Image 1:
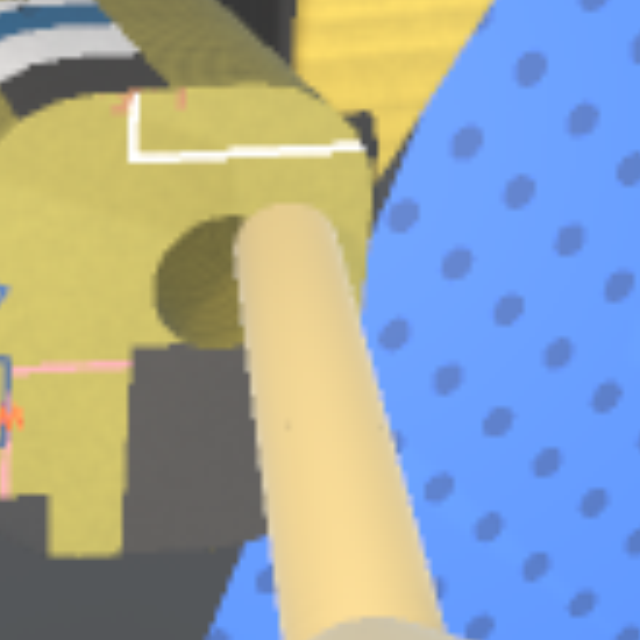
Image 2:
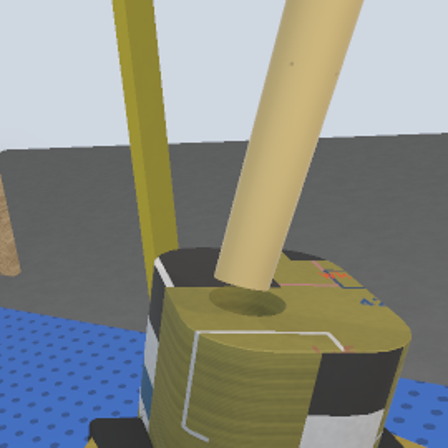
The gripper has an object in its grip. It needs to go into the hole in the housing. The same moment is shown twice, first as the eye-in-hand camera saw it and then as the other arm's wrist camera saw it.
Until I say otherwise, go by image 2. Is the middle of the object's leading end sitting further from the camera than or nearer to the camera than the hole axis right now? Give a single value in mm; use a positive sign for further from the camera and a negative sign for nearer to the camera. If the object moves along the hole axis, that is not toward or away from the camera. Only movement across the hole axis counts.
-4.0

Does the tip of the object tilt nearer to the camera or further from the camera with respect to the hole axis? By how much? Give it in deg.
13 deg nearer

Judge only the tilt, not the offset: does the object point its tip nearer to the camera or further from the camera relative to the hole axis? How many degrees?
13 deg nearer

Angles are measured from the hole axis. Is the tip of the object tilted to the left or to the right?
The tip is tilted to the left.

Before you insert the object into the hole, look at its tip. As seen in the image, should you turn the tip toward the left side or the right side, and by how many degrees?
The right side, 6 degrees

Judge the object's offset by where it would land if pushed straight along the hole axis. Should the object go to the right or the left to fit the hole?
It should go to the right.

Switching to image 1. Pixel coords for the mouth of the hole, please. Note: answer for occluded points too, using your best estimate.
(223, 283)

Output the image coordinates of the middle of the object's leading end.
(285, 246)

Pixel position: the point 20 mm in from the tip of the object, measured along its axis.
(327, 459)

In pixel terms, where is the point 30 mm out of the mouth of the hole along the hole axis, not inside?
(407, 525)

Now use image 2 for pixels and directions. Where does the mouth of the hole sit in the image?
(246, 300)

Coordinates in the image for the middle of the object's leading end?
(241, 282)

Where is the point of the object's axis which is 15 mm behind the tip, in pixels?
(285, 132)

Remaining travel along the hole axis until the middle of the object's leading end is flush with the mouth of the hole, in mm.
3.5 mm

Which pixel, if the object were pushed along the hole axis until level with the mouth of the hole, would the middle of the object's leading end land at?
(235, 313)

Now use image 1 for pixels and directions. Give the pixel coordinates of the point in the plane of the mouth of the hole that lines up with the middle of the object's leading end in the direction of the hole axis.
(266, 225)

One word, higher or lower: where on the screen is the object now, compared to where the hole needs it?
higher
